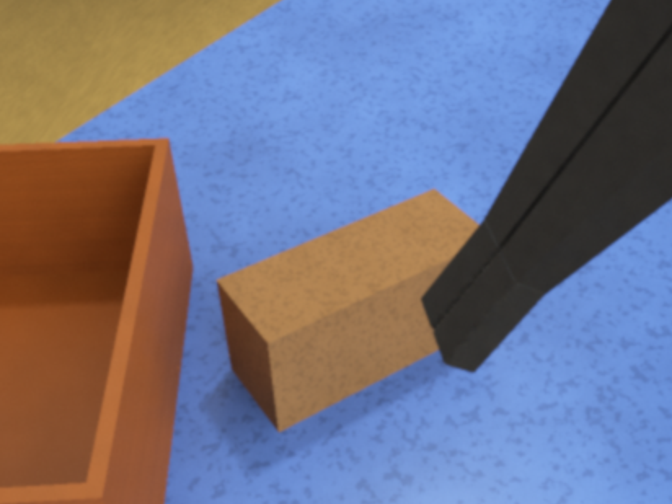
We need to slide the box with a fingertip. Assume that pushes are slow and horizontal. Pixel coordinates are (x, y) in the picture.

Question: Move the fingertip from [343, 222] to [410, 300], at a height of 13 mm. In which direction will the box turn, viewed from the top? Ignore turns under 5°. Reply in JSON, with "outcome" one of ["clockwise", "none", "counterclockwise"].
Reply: {"outcome": "clockwise"}
